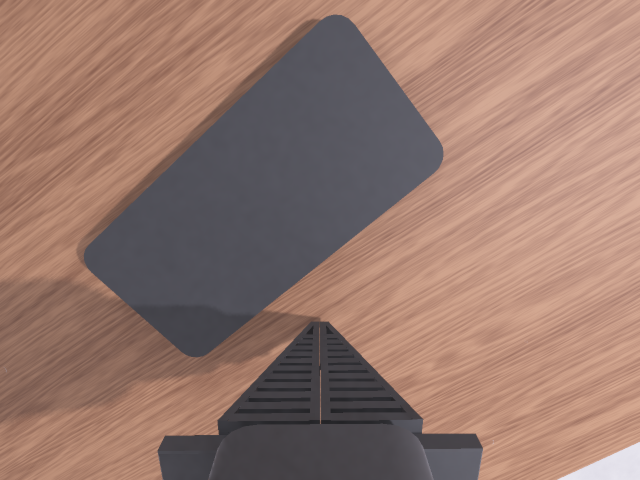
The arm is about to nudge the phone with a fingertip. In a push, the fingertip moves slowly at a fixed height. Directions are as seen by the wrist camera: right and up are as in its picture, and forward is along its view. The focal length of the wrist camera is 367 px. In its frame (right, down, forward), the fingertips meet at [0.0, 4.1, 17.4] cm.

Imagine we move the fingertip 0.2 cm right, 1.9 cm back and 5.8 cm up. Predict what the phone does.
It slides, and turns counterclockwise by about 20° (seen from above).
